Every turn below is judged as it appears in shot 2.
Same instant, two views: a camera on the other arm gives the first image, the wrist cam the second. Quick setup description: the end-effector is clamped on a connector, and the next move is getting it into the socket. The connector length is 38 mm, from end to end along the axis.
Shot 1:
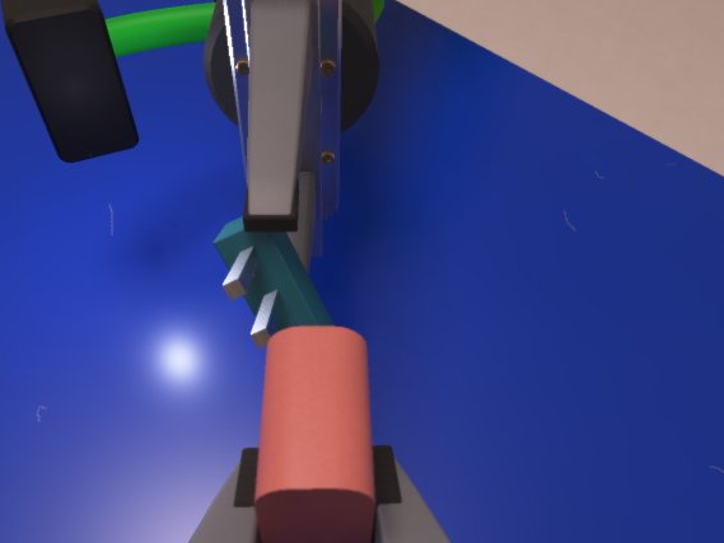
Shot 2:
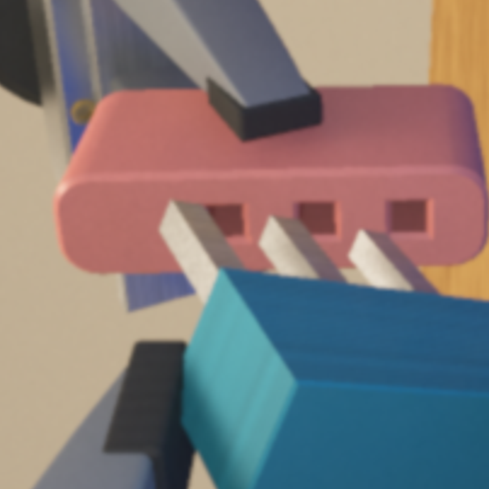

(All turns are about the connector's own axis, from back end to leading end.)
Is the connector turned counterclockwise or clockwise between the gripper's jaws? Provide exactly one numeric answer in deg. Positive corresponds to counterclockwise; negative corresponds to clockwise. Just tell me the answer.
-26
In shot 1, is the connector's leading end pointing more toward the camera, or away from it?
Toward
